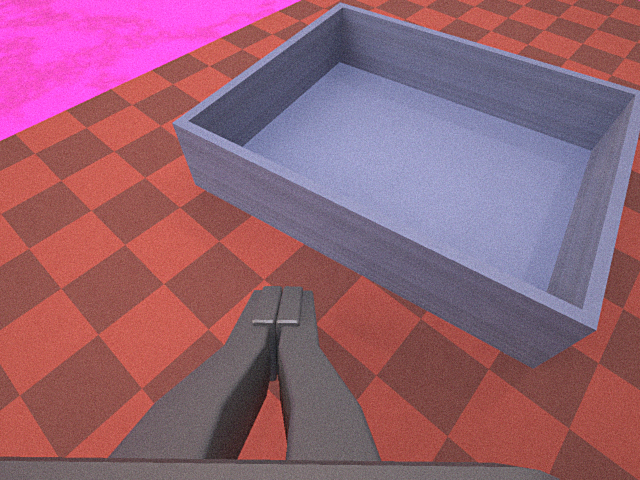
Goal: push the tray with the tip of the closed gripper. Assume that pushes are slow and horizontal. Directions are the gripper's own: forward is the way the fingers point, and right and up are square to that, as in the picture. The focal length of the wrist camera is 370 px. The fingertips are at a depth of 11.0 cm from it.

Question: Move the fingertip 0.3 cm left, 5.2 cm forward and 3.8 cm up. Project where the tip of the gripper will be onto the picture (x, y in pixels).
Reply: (286, 162)

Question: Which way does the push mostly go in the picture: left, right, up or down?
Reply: up

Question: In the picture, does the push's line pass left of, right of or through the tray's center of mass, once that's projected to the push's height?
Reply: Left of it

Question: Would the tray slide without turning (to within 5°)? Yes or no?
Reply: No

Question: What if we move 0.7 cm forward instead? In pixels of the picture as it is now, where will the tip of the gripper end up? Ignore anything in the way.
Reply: (285, 301)

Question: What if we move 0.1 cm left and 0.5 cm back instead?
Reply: (279, 320)

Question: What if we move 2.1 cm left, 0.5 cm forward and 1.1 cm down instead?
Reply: (219, 333)
